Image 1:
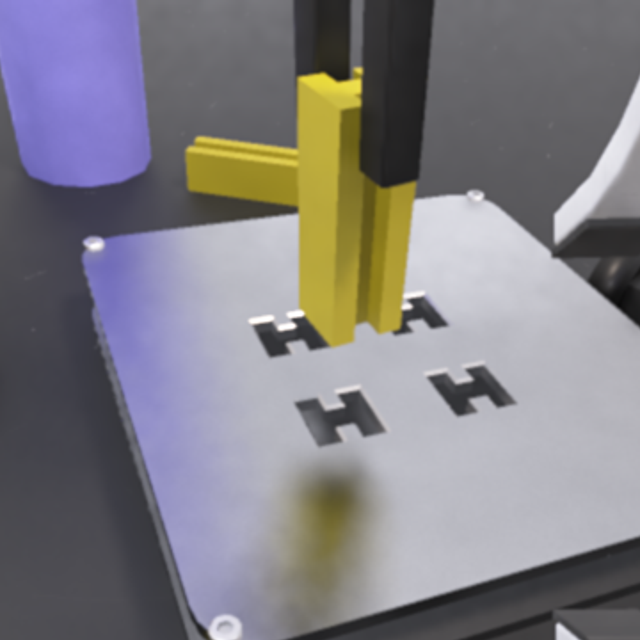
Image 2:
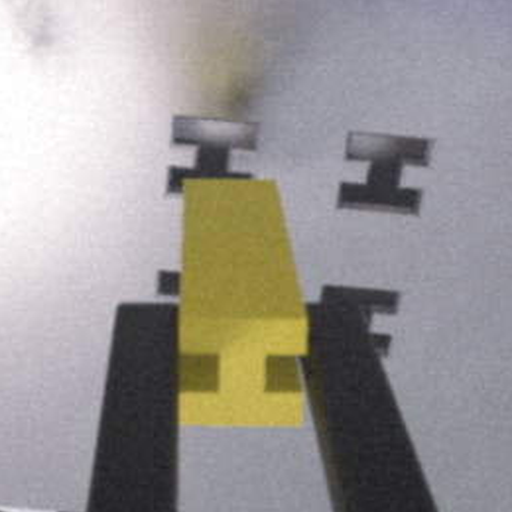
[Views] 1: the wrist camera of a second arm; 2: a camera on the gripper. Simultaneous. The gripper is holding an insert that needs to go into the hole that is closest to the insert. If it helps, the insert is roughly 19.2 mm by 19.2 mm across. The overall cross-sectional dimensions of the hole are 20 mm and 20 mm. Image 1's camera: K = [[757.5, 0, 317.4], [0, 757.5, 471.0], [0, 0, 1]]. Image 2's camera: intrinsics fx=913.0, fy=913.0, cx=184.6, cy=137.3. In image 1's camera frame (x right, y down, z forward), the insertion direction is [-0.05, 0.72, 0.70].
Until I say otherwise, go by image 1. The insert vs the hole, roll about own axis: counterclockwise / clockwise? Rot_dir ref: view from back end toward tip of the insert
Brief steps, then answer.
Across its tip, its midline runs from [315, 327] to [381, 309]
Matched to the hole, that would run from [313, 325] to [382, 311]
So it's rolled about 6° counterclockwise
So: counterclockwise
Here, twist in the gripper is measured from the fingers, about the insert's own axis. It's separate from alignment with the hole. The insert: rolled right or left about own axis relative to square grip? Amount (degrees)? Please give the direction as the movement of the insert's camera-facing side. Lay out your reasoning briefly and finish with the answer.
Across its tip, its midline runs from [315, 327] to [381, 309]
Square in the fingers, that would run from [315, 327] to [381, 309]
So it's rolled about 0°
So: 0°
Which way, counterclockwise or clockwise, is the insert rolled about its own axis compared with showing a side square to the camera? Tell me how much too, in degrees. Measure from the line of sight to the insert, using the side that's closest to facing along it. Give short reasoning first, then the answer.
Across its tip, its midline runs from [315, 327] to [381, 309]
Square to the camera, that would run from [311, 316] to [386, 320]
So it's rolled about 30° counterclockwise
So: counterclockwise, 30°
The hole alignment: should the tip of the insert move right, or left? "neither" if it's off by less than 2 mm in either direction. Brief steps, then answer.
Tip at [348, 318], hole at [340, 414]
Gap along the axis ≈ 29.6 mm
Pushed straight in, it lands at [340, 407]
Its miss has a component of 1.0 px left
Scale that way ≈ 3.55 px/mm
Offset = 1.0 / 3.55 = 0.3 mm
So: neither
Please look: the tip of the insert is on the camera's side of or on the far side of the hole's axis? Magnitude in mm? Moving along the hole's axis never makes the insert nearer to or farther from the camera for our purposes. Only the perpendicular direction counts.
far side, 2.9 mm
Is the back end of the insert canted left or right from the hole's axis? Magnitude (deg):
left, 2°
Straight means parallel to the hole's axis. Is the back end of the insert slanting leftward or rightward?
It slants leftward.
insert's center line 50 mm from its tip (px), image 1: [358, 116]
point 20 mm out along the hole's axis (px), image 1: [346, 355]
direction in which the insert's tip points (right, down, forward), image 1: [-0.01, 0.70, 0.71]
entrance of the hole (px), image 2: [213, 160]
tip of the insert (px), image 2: [229, 221]
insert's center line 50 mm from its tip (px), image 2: [240, 352]
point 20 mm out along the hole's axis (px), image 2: [215, 196]
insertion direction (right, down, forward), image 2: [0.01, -0.37, 0.93]
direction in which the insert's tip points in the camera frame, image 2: [0.01, -0.33, 0.94]
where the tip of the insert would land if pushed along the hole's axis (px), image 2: [224, 165]
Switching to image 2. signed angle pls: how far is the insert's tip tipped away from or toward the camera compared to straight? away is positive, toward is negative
+2°
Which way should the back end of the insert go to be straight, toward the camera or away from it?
Away from the camera, by 2°.
